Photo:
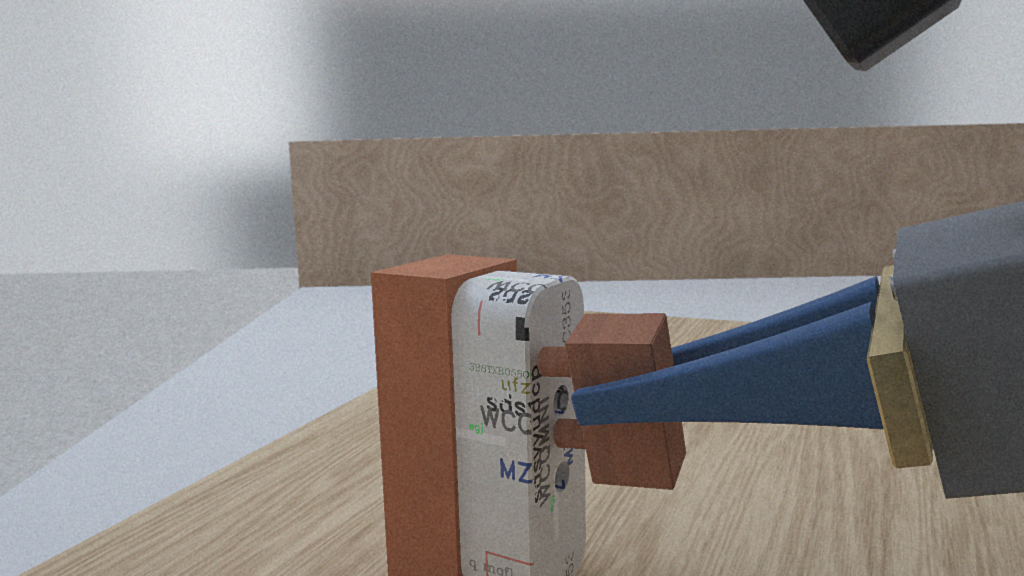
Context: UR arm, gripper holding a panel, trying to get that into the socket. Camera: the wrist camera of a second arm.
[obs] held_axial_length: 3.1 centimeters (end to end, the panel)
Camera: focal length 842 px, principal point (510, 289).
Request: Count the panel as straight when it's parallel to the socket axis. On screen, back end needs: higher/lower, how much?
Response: Lower, 7°
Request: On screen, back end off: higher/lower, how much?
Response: Higher, 7°
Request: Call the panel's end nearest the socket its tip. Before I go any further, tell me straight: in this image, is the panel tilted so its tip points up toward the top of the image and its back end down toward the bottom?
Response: No
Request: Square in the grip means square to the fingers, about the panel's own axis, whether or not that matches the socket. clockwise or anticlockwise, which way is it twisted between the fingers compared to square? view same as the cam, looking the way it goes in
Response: anticlockwise
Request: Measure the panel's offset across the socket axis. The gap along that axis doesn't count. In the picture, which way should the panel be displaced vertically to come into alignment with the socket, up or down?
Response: Down
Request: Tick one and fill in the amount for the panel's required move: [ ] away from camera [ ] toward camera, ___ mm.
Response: Away from camera, 12.3 mm
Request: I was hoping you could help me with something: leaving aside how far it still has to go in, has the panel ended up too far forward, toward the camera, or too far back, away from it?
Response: forward
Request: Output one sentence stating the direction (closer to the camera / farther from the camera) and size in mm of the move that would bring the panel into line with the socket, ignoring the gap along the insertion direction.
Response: Move it 12.3 mm farther from the camera.
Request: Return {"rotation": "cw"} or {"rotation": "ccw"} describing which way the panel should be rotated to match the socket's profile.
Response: {"rotation": "cw"}
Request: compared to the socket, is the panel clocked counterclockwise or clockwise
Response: counterclockwise
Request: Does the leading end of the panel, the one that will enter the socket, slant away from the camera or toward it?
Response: toward
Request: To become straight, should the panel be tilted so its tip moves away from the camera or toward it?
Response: It should be tilted so its tip moves away from the camera.
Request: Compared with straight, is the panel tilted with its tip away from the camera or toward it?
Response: It's tilted with its tip toward the camera.
